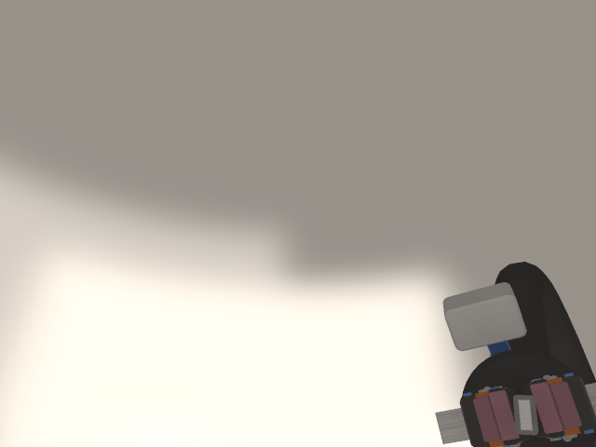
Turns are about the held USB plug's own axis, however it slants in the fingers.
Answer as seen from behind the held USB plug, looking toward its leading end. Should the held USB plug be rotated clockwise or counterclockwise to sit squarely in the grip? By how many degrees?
12.2 degrees clockwise

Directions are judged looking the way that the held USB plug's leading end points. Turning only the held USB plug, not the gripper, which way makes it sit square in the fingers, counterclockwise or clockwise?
clockwise

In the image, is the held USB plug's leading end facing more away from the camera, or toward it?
toward

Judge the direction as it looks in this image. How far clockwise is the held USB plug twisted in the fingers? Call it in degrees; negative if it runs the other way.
12.2
